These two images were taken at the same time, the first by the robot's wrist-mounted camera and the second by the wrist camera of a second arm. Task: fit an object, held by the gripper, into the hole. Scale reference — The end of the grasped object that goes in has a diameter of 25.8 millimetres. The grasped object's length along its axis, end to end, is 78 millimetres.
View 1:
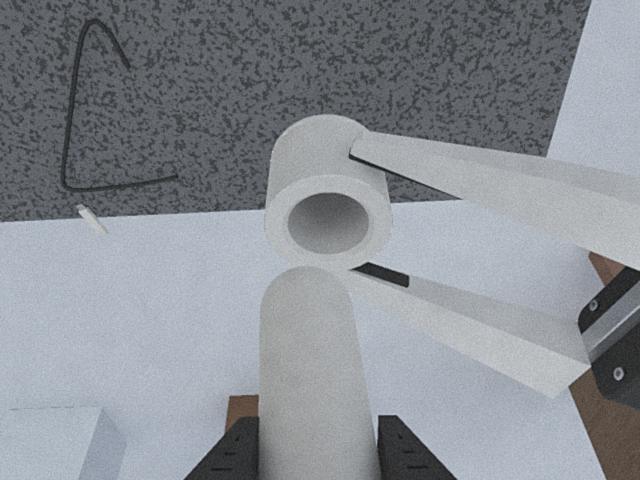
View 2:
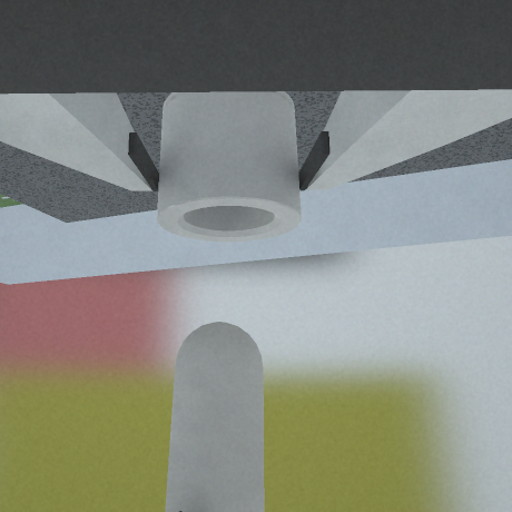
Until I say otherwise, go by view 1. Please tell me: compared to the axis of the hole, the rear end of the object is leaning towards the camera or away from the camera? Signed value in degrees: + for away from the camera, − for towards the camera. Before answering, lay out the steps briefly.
If it were straight, the object would be seen about 47° from end-on
It's seen about 46° from end-on
Its rear end leans 47 - 46 = 1° towards the camera, so its tip points away from the camera
=> -1
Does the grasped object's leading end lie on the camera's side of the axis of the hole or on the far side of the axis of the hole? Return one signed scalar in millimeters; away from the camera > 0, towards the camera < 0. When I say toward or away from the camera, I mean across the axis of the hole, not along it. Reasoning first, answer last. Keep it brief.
View 1: tip at (303, 279), hole at (328, 228)
View 2: tip at (220, 323), hole at (229, 222)
Let g be the gap along the axis, d the offset away from view 1's camera, and s the offset to the right in view 1
s ≈ -7.9 mm
In view 1 it looks 14.7 mm out along the axis: 0.66 g + 0.75 d + 0.03 s = 14.7
In view 2 it looks 30.4 mm out along the axis: 0.95 g - 0.09 d - 0.29 s = 30.4
Solving: g = 29.1 mm, d = -5.7 mm
=> -5.7
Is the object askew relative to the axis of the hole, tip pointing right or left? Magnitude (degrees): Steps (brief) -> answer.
Tip at (303, 279)
50 mm back along its center line: (317, 442)
If it were straight, that would be at (300, 444)
The difference has a component of 16.3 px right
At about 4.52 px/mm, that's 16.3 / 4.52 = 3.6 mm
Its rear end leans asin(3.6 / 50) = 4° that way, so its tip points left
=> 4° left
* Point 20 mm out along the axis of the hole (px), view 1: (329, 270)
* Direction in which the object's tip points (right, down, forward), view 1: [-0.08, -0.67, 0.74]
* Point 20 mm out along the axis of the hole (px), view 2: (229, 288)
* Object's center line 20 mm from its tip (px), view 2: (218, 395)
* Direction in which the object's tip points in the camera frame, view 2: [0.03, -0.89, 0.45]
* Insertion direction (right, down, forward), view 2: [0.00, -0.92, 0.39]
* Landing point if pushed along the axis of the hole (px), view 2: (220, 231)
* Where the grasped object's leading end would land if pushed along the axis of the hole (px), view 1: (304, 216)
